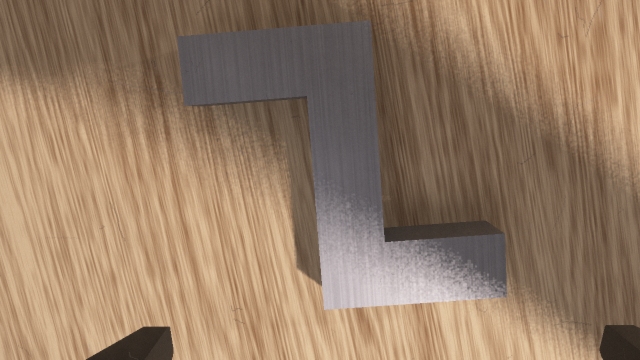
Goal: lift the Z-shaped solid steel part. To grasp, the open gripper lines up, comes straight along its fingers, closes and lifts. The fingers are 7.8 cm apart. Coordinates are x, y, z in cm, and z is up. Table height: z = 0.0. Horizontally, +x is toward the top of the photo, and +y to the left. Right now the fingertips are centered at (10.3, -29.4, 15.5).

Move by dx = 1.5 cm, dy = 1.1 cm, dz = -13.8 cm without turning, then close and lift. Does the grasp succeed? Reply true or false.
true

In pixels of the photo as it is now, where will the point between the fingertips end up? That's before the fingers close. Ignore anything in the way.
(327, 172)

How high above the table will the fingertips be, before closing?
1.7 cm
